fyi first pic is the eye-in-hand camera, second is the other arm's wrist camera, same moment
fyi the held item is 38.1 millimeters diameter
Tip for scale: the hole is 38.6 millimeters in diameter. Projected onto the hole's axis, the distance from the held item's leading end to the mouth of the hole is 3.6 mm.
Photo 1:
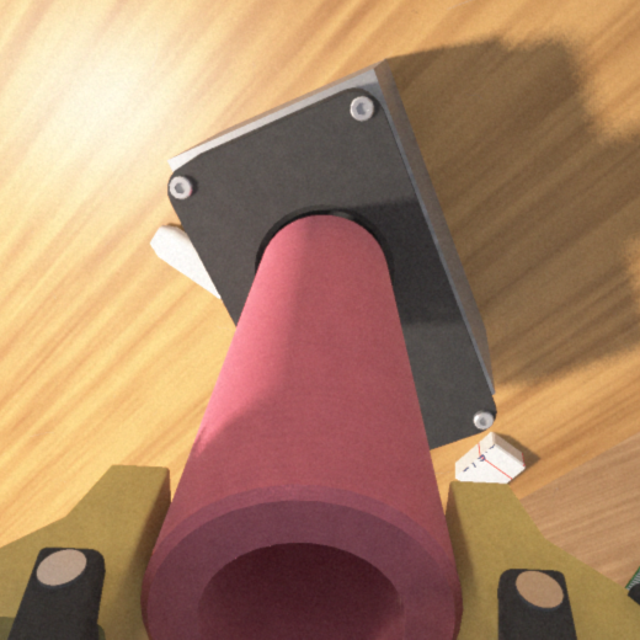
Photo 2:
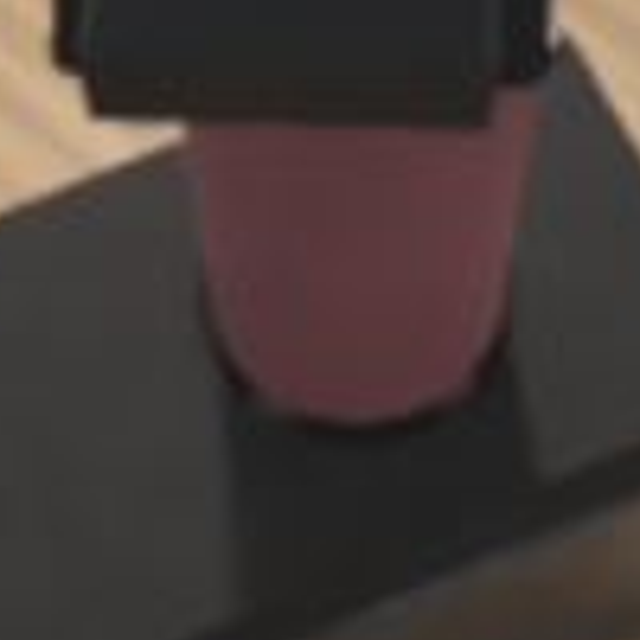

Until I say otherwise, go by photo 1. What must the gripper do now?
It's lined up and straight, so guide it straight in.
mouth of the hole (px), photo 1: [324, 273]
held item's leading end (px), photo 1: [323, 277]
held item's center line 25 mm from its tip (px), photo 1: [321, 310]
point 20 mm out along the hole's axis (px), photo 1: [322, 298]
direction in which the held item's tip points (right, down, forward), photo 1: [0.01, -0.36, 0.93]
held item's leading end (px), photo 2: [356, 286]
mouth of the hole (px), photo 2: [356, 299]
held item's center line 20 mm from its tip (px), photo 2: [356, 215]
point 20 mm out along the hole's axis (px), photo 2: [357, 229]
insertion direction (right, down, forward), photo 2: [-0.07, 0.30, 0.95]
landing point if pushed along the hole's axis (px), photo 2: [356, 298]
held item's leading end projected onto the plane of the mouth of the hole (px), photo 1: [324, 273]
